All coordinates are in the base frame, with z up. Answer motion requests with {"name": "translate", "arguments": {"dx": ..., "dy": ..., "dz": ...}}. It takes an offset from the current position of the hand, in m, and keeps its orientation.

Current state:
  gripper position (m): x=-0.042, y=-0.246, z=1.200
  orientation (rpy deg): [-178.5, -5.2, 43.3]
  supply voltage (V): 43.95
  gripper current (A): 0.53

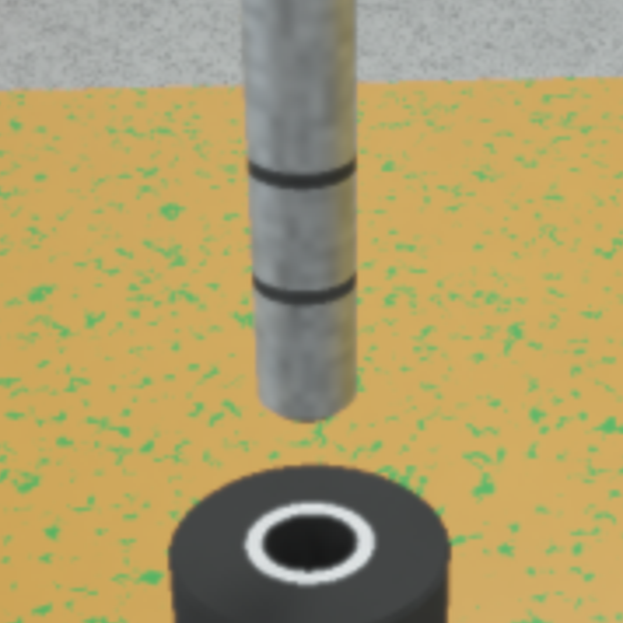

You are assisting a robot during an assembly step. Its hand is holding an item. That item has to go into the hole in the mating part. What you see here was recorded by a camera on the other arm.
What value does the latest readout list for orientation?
[-178.5, -5.2, 43.3]
